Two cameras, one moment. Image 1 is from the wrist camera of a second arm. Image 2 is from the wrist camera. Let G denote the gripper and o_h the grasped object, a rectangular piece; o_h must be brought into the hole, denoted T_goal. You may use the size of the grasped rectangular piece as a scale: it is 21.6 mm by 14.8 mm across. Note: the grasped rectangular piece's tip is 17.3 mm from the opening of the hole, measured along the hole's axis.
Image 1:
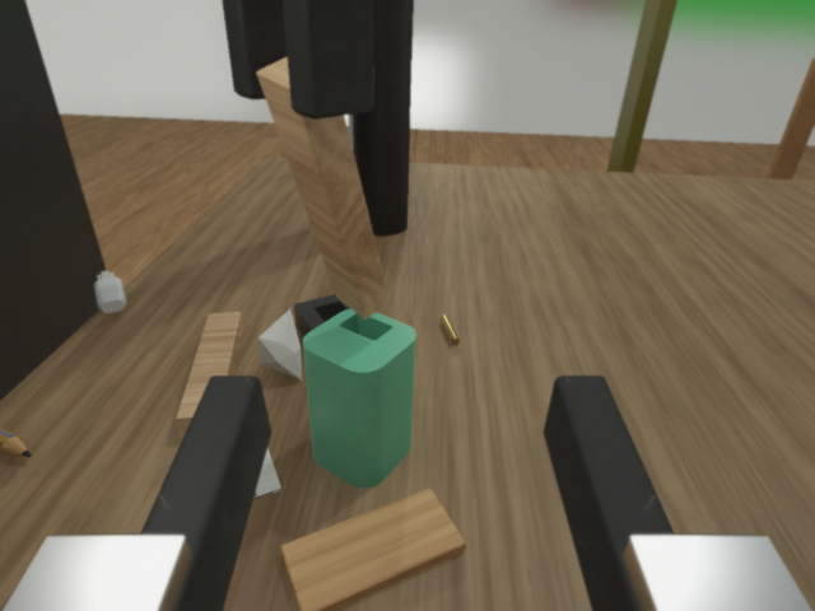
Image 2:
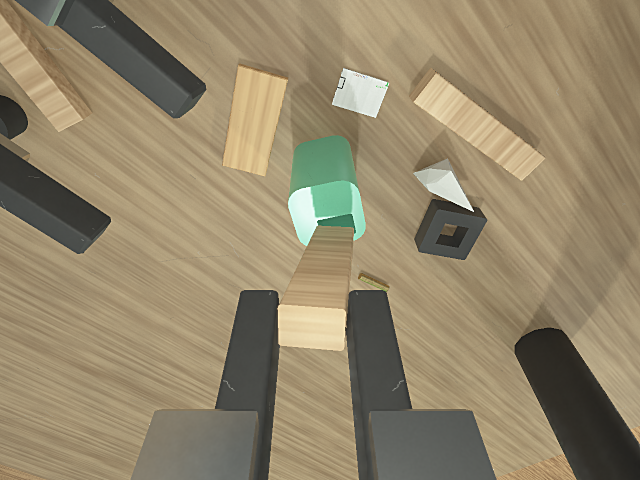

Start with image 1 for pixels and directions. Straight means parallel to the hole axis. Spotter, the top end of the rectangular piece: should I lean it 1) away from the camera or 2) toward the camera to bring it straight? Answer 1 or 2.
1
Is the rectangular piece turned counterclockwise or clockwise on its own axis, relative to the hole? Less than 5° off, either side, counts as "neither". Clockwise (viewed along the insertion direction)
clockwise
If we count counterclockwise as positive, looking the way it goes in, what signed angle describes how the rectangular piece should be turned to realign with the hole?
13°
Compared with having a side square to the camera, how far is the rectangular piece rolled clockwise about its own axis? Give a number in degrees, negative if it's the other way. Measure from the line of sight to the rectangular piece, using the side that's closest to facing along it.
-27
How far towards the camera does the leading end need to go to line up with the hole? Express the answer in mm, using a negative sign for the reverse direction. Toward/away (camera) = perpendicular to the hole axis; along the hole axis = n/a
-3.8
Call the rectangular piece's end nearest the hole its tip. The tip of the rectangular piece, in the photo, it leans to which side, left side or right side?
right
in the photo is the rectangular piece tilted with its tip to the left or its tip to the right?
right
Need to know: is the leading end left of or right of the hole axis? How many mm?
1.3 mm left
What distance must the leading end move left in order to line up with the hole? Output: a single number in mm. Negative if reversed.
-1.3
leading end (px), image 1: (362,298)
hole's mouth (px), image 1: (366,326)
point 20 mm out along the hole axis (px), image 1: (365,289)
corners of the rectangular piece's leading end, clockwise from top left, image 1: (335,296), (360,277), (390,300), (365,320)
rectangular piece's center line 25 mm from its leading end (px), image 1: (350,258)
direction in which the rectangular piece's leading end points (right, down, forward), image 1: [0.13, 0.65, 0.75]
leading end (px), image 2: (334,238)
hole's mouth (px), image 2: (336,227)
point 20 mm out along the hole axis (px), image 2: (338,246)
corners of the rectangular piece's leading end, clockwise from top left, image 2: (316,225), (354,227), (352,252), (315,250)
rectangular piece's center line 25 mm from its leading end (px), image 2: (330,252)
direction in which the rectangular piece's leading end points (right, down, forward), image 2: [0.12, -0.27, 0.95]
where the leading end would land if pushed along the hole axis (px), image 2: (333,222)
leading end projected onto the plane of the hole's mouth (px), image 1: (363,330)
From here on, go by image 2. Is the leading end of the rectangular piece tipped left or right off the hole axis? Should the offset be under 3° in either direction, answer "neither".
right
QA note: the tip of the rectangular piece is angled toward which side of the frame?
Right
